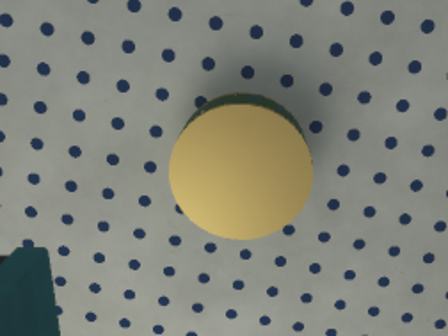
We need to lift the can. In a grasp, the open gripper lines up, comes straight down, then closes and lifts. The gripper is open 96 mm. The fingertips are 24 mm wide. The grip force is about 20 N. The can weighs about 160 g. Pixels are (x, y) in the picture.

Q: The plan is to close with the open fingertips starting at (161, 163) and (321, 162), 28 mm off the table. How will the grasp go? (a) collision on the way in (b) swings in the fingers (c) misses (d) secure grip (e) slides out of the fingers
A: d
